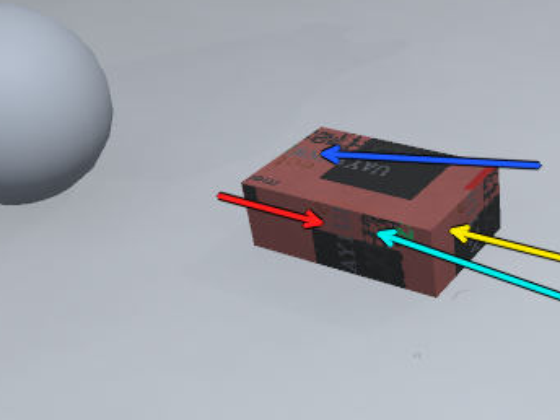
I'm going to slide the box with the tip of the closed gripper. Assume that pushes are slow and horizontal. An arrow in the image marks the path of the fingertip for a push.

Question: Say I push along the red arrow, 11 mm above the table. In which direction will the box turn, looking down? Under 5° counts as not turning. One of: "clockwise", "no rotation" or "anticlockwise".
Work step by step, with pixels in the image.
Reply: The push goes from (220, 196) to (319, 222).
In the image, it goes mostly right.
The center of mass is at (374, 205).
The push's line passes below the center of mass.
Pushing right, below the center of mass, turns it counterclockwise.
Answer: anticlockwise
